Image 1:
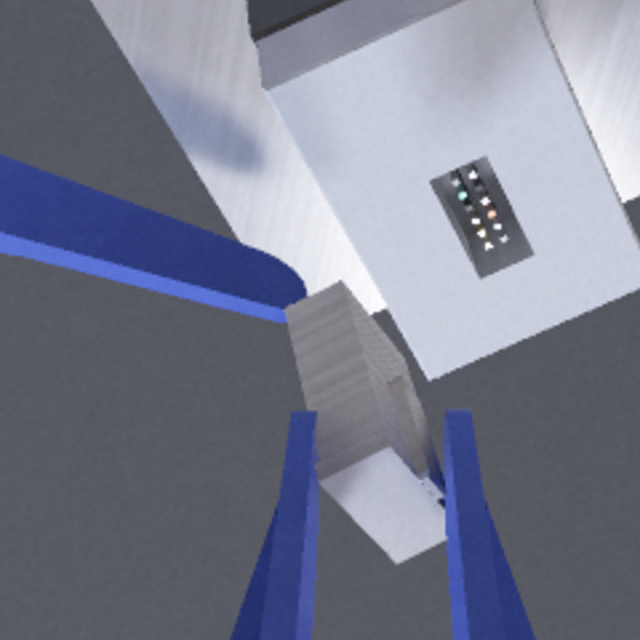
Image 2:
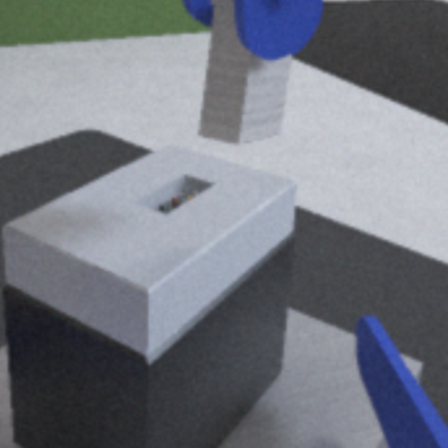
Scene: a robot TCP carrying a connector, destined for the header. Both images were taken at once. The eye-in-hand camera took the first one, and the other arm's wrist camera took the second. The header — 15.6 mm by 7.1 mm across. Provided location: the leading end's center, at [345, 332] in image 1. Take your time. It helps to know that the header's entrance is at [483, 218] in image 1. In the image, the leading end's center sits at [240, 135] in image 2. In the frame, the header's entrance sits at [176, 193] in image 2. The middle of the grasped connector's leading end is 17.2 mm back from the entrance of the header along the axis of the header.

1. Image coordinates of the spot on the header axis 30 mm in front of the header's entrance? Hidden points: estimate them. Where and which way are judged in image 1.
[546, 401]

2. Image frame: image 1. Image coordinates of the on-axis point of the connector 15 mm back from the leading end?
[379, 454]

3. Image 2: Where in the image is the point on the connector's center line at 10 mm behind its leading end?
[250, 69]

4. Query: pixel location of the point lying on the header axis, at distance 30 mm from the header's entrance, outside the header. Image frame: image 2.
[181, 28]

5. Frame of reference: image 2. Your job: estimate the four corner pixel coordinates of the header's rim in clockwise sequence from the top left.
[133, 202], [184, 174], [216, 184], [166, 214]

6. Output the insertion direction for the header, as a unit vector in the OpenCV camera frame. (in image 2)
[-0.03, 0.94, 0.34]

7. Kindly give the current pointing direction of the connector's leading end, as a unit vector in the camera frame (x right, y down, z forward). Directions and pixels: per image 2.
[-0.12, 0.98, 0.18]

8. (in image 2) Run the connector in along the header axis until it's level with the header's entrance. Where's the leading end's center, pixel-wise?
[234, 236]

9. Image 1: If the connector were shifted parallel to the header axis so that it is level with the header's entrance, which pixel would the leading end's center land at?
[328, 233]

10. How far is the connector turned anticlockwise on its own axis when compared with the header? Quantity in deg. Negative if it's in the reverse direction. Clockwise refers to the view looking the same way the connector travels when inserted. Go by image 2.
3

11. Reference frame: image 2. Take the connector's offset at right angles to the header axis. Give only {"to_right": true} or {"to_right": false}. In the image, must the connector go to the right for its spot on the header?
{"to_right": false}

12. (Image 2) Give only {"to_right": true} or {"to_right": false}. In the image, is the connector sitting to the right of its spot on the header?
{"to_right": true}

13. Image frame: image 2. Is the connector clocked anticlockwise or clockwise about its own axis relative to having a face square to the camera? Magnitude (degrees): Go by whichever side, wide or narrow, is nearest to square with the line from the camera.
clockwise, 24°

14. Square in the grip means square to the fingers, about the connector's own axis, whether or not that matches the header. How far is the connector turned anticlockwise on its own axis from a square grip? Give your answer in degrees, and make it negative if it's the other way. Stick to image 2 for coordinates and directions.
25

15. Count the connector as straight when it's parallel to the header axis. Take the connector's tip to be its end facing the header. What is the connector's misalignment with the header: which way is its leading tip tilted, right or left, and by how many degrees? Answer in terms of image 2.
Left, 5 degrees

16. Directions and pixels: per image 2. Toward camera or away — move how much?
14.5 mm away from the camera.

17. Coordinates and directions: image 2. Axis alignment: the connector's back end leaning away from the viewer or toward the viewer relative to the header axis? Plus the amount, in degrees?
away, 10°

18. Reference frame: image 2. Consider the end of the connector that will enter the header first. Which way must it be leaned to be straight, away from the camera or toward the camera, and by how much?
Away from the camera, 10°
